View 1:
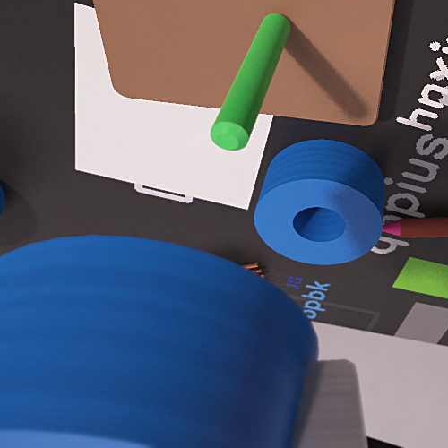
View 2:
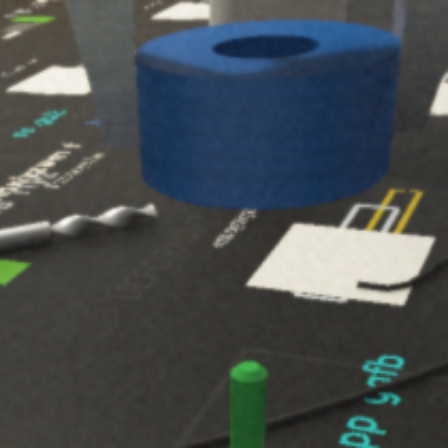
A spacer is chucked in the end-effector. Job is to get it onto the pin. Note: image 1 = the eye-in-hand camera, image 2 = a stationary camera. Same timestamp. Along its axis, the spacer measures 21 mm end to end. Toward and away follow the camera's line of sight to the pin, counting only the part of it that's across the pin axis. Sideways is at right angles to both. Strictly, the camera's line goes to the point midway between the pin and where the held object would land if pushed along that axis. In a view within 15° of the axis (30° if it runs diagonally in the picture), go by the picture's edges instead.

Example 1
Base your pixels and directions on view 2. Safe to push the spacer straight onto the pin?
Yes. It's lined up and straight, so push it straight on.

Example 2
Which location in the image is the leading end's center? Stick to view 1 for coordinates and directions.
x=156, y=339

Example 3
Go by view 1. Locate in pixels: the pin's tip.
x=227, y=141

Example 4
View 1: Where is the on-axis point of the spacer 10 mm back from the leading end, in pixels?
x=126, y=414

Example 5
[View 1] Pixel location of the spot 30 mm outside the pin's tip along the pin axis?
x=174, y=264

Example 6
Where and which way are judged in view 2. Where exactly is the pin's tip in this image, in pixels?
x=249, y=366

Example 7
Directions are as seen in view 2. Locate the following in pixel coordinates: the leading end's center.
x=262, y=167

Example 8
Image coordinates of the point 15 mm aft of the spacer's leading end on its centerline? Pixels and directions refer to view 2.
x=264, y=81

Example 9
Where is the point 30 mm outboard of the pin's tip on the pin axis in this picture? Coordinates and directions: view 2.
x=252, y=228

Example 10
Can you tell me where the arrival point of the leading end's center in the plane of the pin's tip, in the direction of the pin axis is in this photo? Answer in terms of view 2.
x=256, y=368

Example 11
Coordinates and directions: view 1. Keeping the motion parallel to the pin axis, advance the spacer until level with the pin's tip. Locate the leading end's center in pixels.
x=235, y=145

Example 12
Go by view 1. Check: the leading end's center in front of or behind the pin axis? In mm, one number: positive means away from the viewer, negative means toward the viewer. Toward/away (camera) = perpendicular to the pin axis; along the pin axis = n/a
0.1

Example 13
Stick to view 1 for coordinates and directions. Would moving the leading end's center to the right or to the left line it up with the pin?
Left
